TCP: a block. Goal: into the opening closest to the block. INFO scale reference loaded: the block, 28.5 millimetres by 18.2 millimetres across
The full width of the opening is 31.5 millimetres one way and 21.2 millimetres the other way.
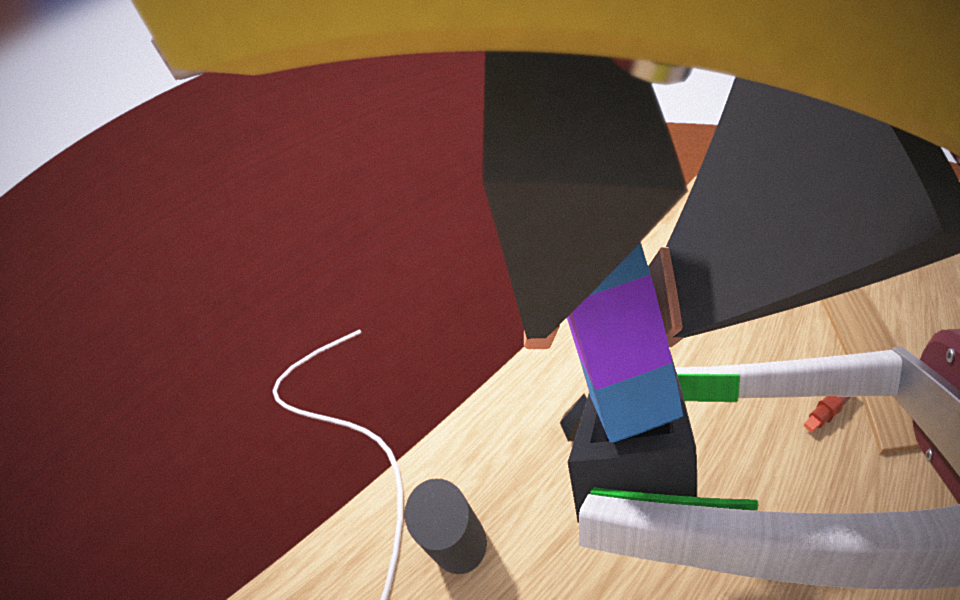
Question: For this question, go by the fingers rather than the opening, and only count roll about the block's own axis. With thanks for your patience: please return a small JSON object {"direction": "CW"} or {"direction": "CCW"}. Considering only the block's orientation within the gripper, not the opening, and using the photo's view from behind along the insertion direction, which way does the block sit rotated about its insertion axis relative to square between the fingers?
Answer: {"direction": "CW"}
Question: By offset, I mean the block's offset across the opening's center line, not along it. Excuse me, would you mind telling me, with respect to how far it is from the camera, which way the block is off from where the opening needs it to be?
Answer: Too near the camera
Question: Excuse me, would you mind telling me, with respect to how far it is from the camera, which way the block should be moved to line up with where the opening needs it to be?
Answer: Farther from the camera
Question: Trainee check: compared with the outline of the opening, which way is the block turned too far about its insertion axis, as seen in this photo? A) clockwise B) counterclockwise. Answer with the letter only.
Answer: B
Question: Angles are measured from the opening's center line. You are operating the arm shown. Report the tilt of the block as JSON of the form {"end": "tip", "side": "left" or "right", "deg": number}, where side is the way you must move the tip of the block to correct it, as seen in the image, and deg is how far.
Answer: {"end": "tip", "side": "left", "deg": 6}
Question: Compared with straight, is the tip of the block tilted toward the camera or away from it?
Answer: The tip is tilted 5° away from the camera.
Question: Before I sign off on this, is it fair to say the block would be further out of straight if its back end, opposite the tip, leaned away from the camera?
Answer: No
